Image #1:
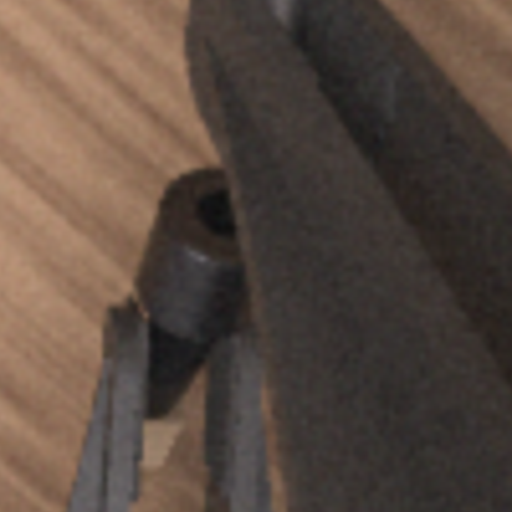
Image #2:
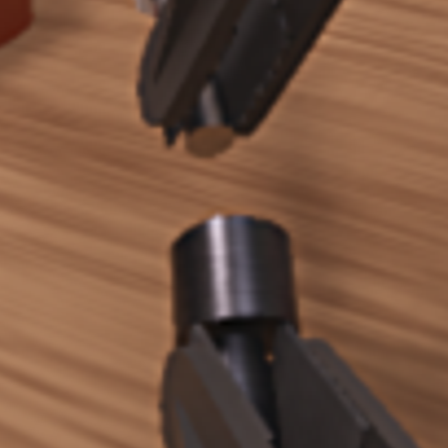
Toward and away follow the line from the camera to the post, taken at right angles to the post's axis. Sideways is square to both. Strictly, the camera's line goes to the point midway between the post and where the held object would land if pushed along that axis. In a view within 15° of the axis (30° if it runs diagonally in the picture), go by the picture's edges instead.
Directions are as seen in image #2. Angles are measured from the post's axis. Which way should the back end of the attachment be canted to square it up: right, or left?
It should be canted right.
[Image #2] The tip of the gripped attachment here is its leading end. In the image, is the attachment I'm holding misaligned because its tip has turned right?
Yes
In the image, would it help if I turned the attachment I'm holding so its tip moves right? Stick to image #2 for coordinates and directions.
No
